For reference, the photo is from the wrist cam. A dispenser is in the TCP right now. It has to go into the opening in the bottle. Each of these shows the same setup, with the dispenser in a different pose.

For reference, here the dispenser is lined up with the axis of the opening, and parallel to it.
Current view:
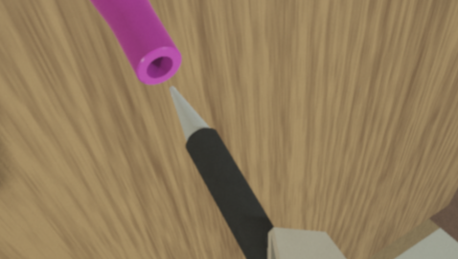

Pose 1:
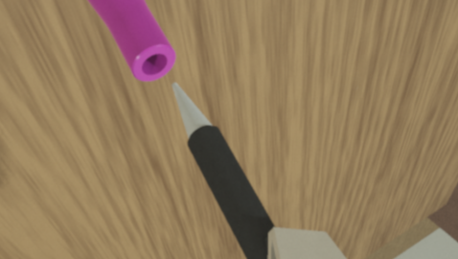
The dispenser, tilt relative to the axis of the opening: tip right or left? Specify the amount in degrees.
1° right

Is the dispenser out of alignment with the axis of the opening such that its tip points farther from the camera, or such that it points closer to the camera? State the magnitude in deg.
1° closer
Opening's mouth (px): (154, 64)
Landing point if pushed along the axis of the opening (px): (156, 54)
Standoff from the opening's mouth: 11 mm

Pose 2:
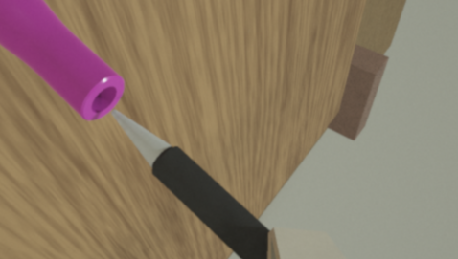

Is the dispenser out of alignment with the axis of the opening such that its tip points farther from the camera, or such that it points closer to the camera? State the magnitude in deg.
0°
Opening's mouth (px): (104, 99)
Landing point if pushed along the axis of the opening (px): (105, 103)
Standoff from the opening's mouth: 3 mm

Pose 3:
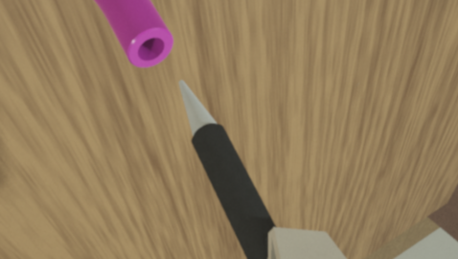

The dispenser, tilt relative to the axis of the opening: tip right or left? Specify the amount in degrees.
3° right
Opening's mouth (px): (151, 49)
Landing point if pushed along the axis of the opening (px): (163, 51)
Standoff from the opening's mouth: 12 mm
